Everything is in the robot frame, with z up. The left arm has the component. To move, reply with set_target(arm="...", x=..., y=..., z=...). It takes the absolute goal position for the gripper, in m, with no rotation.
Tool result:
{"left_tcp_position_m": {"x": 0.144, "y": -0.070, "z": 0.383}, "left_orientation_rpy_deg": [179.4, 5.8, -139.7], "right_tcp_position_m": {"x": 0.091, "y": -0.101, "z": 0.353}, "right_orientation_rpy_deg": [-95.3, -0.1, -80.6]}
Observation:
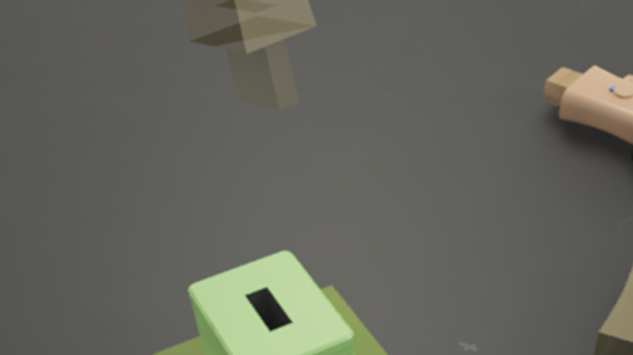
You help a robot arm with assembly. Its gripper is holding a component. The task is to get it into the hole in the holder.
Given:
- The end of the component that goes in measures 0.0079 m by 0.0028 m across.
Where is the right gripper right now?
{"x": 0.091, "y": -0.101, "z": 0.353}
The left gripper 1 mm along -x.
set_target(arm="left", x=0.143, y=-0.070, z=0.383)
